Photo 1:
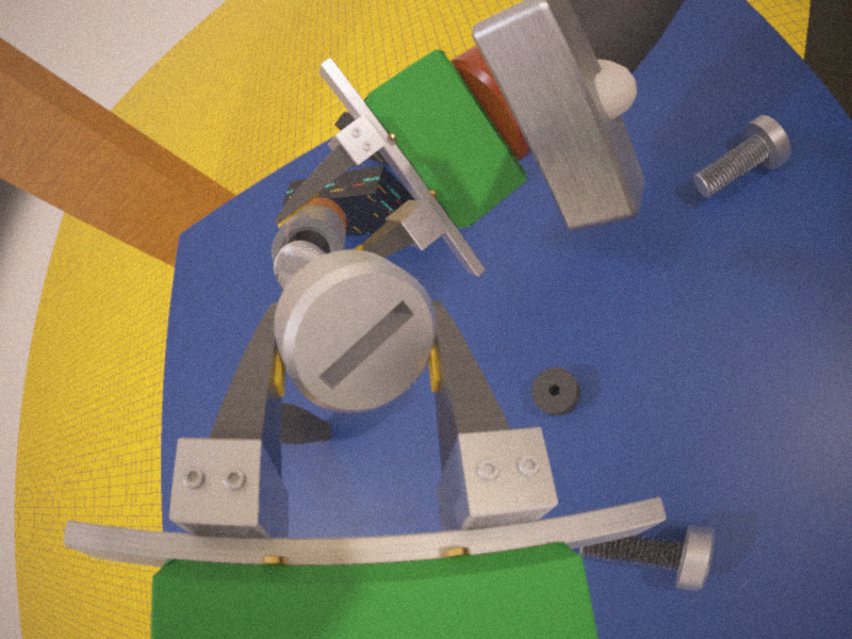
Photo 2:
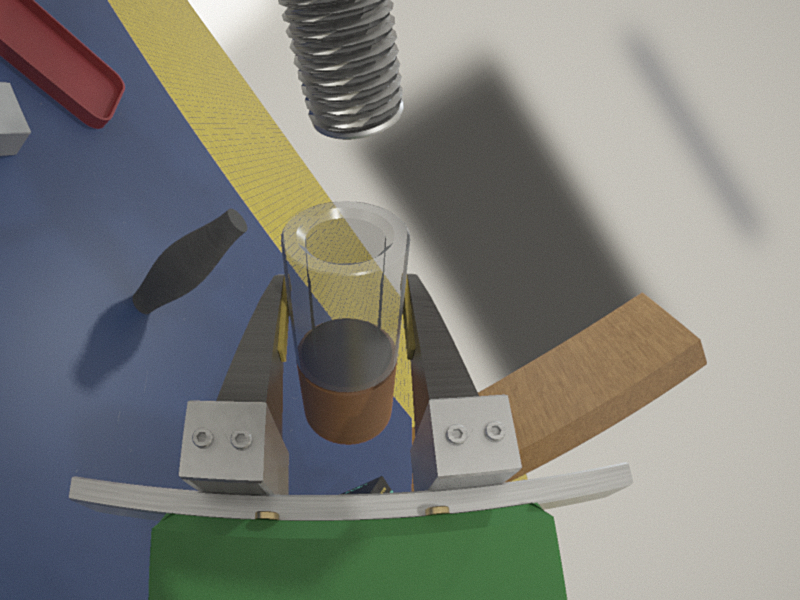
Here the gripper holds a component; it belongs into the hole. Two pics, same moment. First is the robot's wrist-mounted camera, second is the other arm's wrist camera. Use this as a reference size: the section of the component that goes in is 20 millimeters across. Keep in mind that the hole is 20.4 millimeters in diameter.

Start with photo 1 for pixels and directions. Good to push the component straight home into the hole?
No. Swing the component's back end 17.7° to the left, pivoting on its tip. Shift the component 3 mm toward the bottom of the picture. Then slide it straight in.

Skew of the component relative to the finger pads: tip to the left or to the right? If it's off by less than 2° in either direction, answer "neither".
left
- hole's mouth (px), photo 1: [307, 253]
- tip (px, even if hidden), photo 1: [299, 265]
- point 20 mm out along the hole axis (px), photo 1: [302, 265]
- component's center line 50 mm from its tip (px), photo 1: [334, 308]
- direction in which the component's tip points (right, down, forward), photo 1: [-0.44, -0.32, 0.84]
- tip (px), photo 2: [357, 113]
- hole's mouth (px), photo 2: [345, 233]
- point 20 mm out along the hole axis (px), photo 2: [346, 159]
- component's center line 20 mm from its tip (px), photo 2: [341, 27]
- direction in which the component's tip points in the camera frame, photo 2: [0.09, 0.55, 0.83]
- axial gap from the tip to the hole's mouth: 32 mm
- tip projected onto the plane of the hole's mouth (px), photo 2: [354, 236]
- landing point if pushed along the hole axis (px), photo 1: [307, 247]

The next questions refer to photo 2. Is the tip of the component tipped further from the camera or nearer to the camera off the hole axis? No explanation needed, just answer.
further
